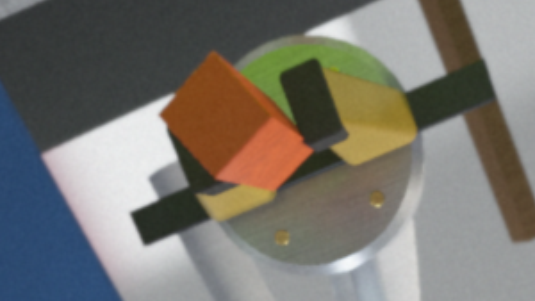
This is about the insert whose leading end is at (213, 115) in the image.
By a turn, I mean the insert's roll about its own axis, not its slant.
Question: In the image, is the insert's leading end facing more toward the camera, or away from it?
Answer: Toward
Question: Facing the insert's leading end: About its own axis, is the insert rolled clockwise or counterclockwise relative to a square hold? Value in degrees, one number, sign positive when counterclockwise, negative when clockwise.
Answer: 22
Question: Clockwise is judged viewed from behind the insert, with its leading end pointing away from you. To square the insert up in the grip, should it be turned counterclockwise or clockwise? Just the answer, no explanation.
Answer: Counterclockwise
